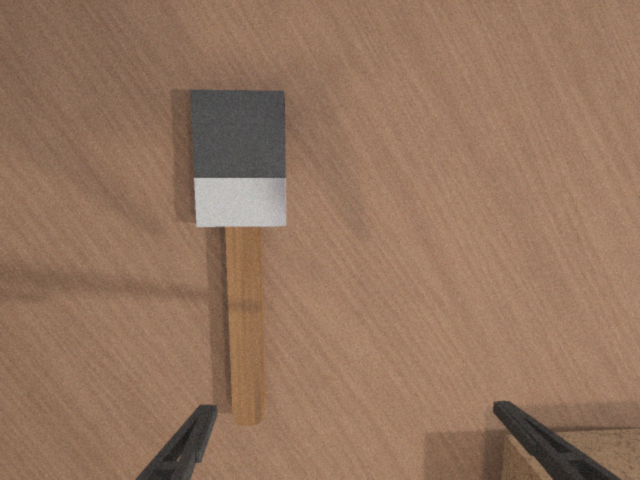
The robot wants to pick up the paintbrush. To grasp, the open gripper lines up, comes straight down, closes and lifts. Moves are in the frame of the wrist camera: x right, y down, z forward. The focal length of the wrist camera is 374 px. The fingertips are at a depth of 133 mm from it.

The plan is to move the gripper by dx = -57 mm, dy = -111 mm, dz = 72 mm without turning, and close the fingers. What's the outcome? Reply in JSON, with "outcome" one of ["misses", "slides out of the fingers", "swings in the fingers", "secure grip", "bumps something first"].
{"outcome": "secure grip"}

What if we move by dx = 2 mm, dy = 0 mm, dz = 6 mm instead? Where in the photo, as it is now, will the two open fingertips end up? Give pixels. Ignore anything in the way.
(226, 402) and (490, 399)

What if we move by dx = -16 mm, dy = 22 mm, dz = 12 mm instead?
(184, 454) and (439, 449)

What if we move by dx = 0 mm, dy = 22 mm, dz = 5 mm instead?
(220, 463) and (487, 458)

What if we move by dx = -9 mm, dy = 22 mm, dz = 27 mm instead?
(213, 431) and (443, 427)

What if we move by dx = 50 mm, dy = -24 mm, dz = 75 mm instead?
(346, 304) and (520, 305)

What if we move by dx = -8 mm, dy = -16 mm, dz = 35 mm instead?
(219, 337) and (439, 337)

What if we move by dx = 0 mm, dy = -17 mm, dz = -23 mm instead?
(195, 389) and (528, 385)
